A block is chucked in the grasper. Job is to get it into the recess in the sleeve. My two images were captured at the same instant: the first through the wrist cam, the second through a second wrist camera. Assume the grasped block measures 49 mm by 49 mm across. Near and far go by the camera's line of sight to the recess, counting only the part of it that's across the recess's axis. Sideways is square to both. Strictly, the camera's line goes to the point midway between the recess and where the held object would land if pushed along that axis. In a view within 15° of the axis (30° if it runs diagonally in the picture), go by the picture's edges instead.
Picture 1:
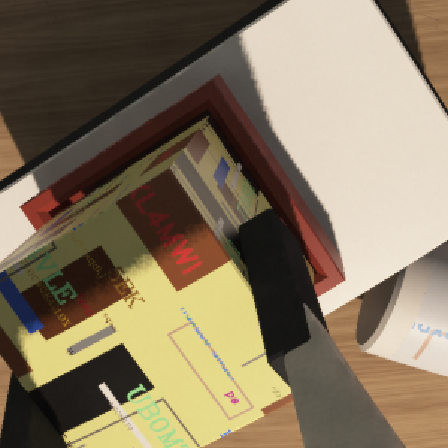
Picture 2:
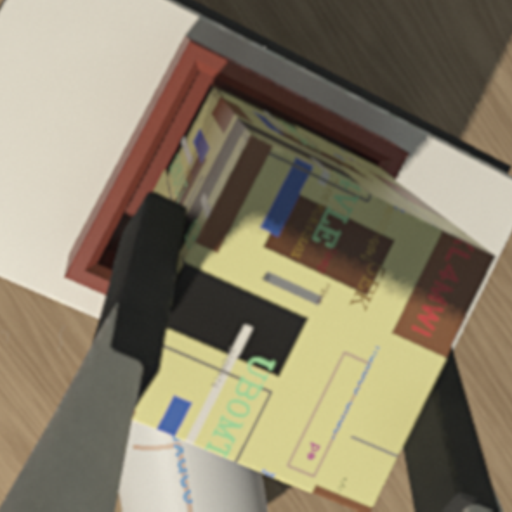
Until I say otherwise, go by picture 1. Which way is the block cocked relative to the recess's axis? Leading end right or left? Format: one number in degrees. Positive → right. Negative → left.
0
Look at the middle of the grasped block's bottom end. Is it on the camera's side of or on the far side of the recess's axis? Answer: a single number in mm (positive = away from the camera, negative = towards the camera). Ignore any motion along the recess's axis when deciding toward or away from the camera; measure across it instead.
-1.7
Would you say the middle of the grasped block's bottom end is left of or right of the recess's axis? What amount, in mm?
0.7 mm right
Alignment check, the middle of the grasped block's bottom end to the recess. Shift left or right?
left
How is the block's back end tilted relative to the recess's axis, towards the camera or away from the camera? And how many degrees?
0 degrees
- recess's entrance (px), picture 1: (179, 245)
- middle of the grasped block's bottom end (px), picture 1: (184, 241)
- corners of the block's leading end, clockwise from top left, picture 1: (59, 211), (210, 114), (312, 268), (159, 355)
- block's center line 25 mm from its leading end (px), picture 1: (169, 272)
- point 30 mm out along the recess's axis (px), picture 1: (160, 285)
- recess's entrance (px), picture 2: (243, 213)
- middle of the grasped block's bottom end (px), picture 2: (251, 215)
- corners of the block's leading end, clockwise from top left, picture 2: (209, 82), (380, 168), (291, 343), (114, 264)
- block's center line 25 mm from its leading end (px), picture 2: (268, 248)
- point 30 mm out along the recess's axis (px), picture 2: (263, 253)
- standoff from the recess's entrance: 0.2 mm
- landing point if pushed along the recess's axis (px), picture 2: (251, 214)
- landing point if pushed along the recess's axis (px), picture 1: (184, 241)
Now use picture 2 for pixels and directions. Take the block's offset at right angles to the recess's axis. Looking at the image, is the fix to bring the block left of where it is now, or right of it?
The fix is to bring it left.
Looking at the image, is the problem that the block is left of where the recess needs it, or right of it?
It's right of it.
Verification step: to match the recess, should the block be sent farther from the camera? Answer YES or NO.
NO
